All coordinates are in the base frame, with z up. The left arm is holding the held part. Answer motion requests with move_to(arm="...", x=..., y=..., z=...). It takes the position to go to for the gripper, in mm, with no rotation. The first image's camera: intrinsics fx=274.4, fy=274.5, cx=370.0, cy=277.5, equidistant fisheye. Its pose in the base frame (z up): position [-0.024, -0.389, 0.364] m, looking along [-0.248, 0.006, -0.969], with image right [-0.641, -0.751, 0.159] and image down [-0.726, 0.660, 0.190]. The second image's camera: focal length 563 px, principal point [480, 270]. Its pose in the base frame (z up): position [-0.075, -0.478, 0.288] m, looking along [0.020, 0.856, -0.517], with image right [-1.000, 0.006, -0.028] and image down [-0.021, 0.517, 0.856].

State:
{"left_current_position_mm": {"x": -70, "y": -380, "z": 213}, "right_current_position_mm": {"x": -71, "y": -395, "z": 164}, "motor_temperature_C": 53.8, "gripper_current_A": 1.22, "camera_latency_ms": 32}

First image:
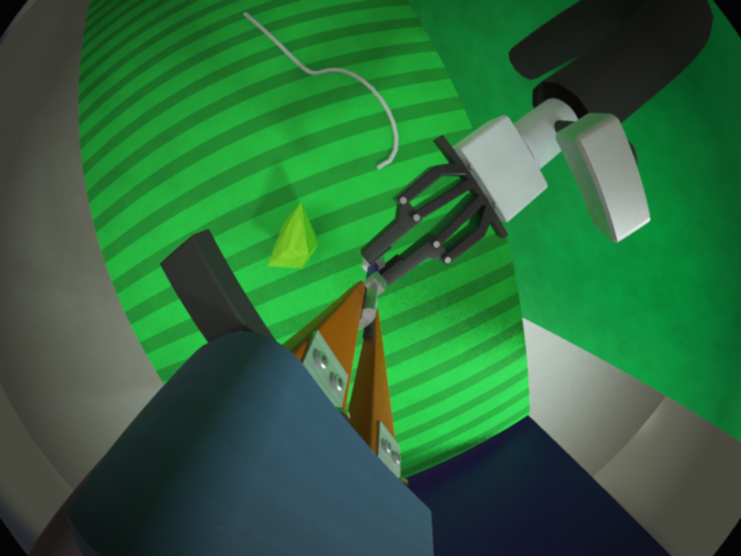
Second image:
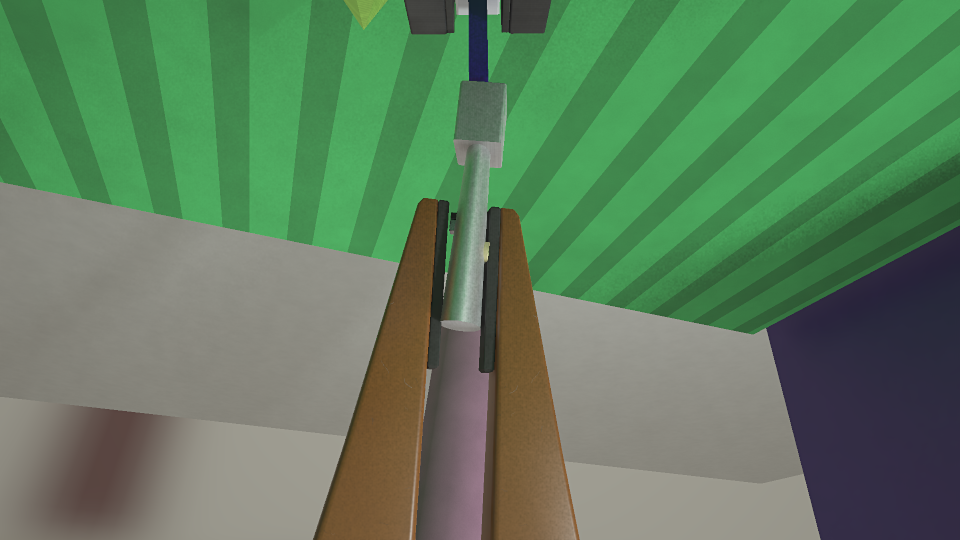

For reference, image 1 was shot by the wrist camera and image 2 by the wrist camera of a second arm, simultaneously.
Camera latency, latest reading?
32 ms
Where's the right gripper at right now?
{"x": -71, "y": -395, "z": 164}
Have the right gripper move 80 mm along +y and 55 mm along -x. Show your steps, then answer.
Now at {"x": -71, "y": -395, "z": 164}
Move by {"x": -55, "y": 80, "z": 0}
x: -71 - 55 = -126
y: -395 + 80 = -315
z: 164 + 0 = 164
So: move_to(arm="right", x=-126, y=-315, z=164)
